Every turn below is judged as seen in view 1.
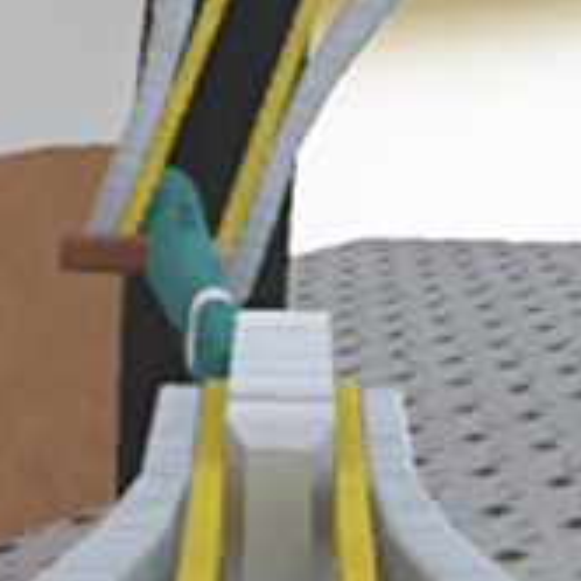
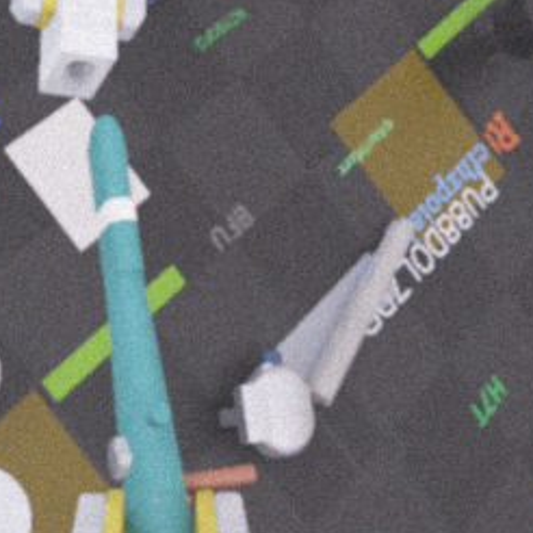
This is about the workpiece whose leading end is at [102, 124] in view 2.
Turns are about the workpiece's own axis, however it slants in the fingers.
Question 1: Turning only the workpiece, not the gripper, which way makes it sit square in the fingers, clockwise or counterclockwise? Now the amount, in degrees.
17° clockwise
